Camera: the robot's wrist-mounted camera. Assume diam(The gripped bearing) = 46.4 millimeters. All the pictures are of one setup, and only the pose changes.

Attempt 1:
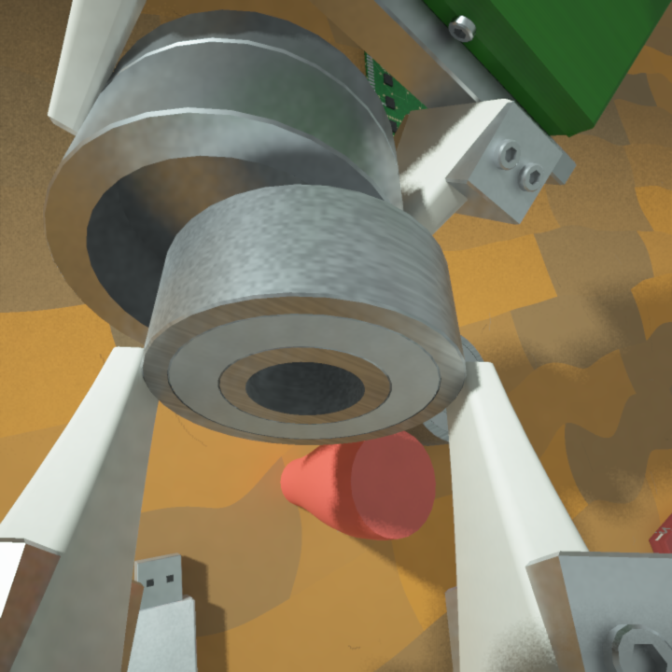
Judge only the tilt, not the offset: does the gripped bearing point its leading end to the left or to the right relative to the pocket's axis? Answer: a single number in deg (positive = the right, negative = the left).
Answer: -1

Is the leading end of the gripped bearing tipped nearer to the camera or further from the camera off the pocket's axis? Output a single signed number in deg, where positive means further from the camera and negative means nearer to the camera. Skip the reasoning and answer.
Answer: -3

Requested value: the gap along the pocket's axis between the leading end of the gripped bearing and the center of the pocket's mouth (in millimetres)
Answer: 4

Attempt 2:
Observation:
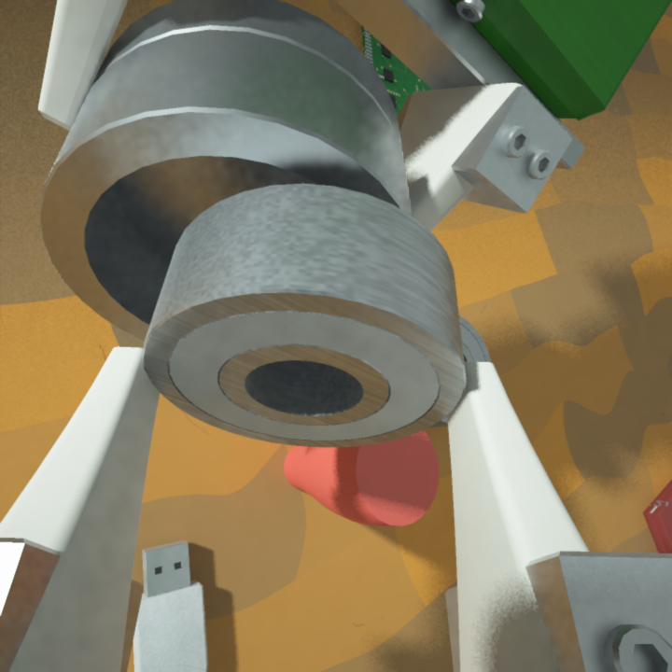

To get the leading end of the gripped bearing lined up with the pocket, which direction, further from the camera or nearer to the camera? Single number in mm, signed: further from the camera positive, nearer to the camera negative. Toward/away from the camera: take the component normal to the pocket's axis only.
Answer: 0

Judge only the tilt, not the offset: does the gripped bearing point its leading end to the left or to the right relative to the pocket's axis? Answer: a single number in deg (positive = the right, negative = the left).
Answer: +4

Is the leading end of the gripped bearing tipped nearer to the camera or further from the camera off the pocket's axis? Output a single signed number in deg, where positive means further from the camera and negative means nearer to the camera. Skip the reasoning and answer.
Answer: 0

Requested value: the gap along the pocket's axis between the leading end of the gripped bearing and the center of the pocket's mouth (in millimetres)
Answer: 3

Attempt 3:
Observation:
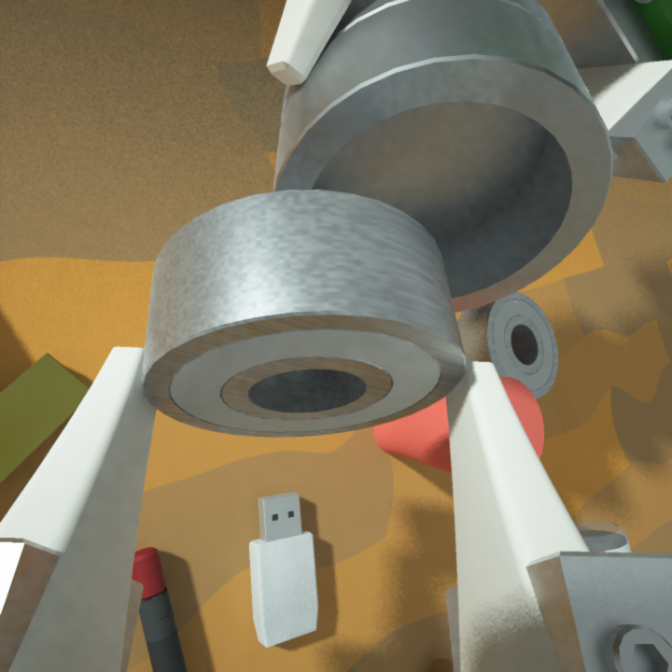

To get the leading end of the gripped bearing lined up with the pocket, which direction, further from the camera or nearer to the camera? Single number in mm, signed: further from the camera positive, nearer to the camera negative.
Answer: +3

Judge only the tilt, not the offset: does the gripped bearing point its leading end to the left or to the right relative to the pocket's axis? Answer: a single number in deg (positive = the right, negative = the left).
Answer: -5

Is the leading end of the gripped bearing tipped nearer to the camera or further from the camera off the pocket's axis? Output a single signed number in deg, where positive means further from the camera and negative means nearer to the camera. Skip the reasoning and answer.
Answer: -6

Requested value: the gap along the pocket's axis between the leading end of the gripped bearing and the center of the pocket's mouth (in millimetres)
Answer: 17

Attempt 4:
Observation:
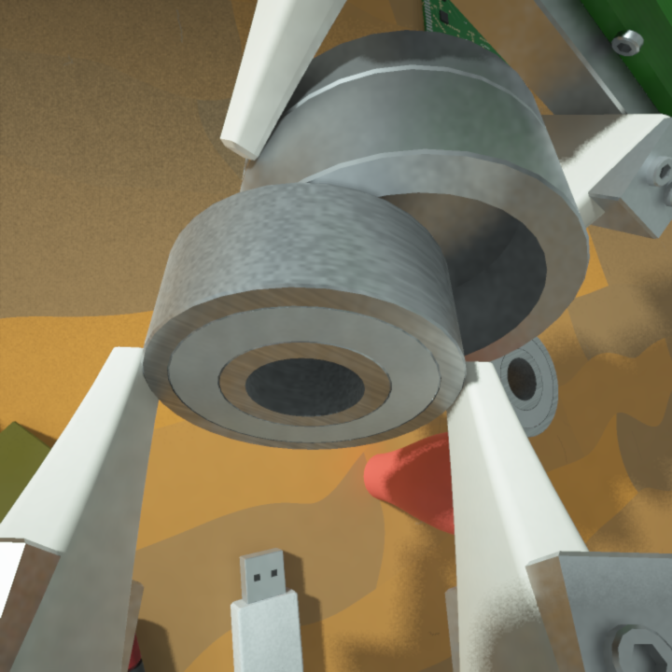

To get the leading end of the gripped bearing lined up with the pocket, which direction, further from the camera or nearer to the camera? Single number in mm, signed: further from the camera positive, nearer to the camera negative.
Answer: +3

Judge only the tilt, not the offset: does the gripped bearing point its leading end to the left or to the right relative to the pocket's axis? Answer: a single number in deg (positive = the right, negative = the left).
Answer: 0

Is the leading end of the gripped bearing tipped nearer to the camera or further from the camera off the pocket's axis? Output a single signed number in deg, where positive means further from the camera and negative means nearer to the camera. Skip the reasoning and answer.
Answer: +2

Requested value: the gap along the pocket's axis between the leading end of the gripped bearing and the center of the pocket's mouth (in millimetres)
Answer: 1

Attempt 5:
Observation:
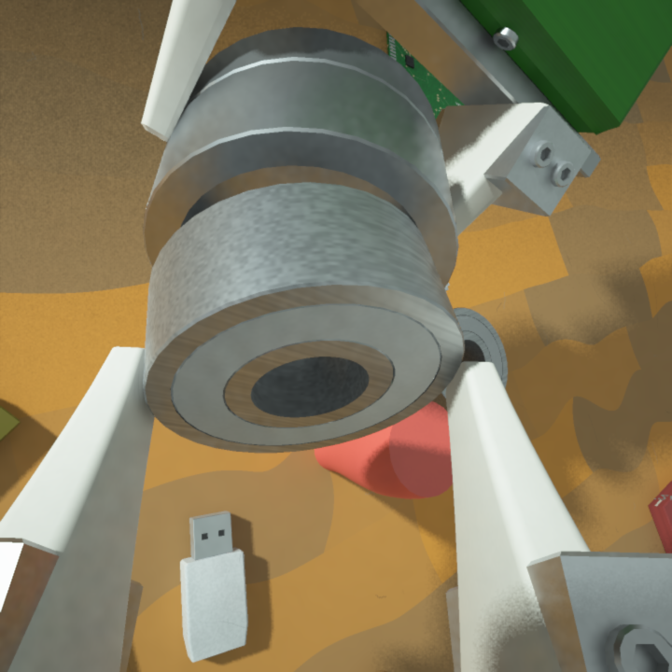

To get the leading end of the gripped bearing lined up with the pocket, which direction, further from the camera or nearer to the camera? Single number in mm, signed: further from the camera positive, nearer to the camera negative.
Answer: +7

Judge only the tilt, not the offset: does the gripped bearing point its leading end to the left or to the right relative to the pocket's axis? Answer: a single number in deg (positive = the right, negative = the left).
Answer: -10

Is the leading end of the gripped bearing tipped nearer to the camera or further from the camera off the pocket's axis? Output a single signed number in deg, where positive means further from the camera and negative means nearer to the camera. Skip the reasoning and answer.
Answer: +3

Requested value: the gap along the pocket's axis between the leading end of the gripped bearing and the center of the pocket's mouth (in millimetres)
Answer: 13

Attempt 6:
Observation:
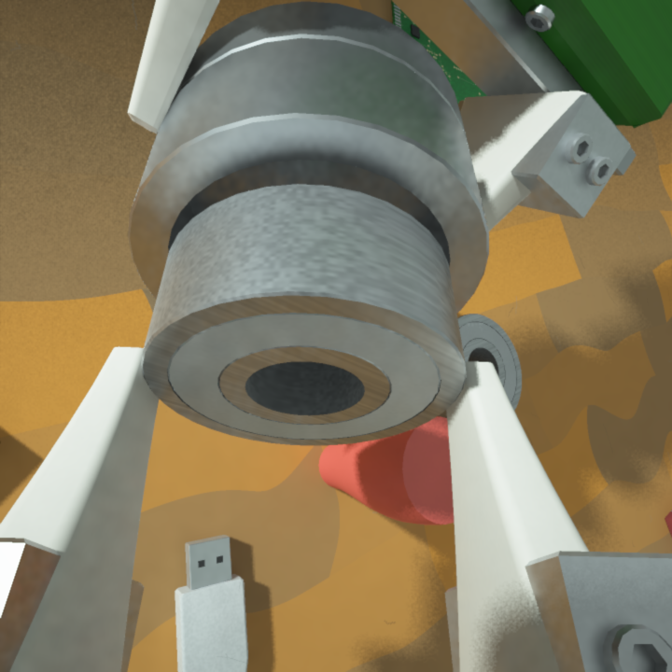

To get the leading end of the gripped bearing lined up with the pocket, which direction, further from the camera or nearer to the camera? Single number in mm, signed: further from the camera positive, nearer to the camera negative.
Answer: 0

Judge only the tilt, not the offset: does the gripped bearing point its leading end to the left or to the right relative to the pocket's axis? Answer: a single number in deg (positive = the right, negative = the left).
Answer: 0

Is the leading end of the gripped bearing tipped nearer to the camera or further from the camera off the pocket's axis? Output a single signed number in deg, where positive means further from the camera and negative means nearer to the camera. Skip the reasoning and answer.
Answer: 0

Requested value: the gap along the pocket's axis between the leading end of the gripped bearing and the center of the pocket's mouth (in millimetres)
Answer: 4

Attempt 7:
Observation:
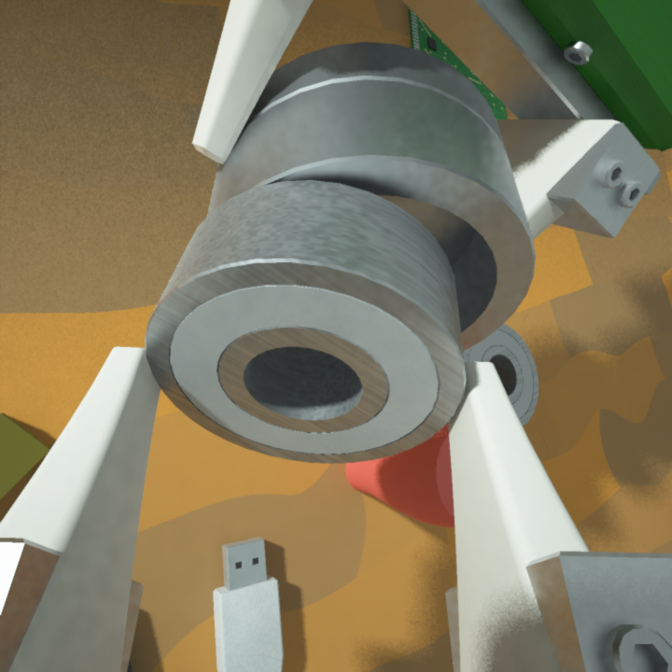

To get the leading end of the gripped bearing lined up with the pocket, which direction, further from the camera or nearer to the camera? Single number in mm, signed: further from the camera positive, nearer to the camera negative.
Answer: +4

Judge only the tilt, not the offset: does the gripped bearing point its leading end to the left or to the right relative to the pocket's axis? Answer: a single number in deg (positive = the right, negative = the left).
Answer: +5

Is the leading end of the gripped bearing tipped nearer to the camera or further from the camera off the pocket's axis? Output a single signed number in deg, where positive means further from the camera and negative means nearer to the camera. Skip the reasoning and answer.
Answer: +10

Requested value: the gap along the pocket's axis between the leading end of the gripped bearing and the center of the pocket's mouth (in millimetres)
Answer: 5

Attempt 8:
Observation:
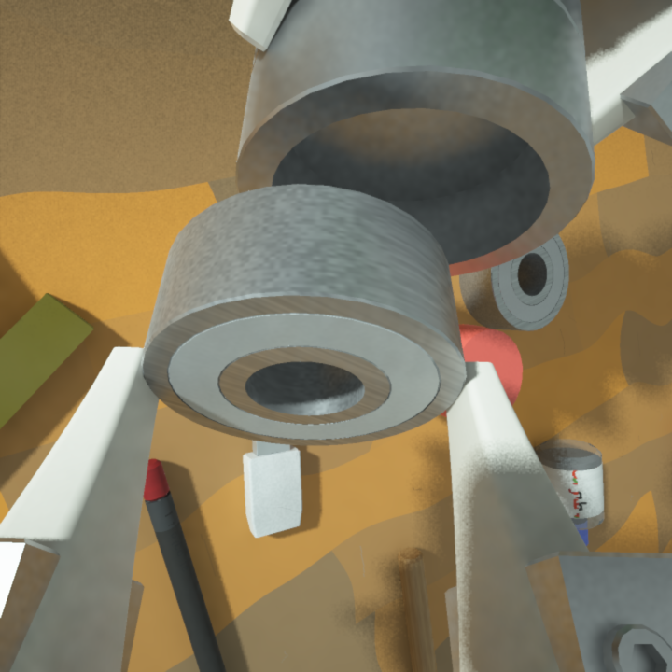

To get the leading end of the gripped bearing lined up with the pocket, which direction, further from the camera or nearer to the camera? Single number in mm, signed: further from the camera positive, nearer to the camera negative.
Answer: 0

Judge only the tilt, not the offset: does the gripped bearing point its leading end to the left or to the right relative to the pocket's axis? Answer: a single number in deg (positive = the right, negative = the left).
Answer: -4

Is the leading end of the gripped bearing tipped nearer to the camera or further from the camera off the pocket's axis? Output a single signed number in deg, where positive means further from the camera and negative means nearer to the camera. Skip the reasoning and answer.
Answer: +16

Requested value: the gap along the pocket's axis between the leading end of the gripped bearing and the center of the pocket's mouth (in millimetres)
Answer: 18
